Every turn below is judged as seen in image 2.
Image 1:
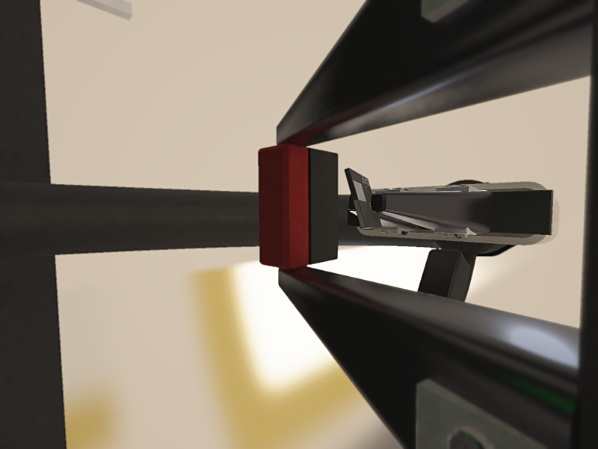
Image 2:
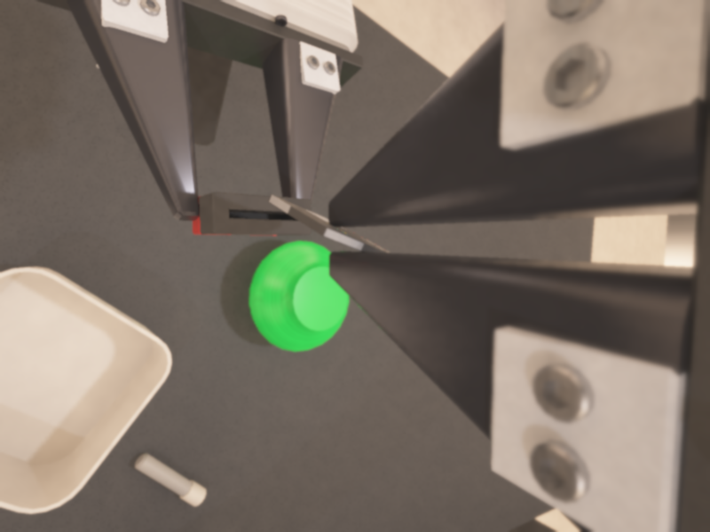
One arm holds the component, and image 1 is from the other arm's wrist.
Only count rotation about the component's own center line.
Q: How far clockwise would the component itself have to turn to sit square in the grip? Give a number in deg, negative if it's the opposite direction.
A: -18
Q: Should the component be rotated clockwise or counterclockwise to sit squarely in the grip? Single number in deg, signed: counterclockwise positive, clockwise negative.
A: 18
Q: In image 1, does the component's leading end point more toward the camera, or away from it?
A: Toward
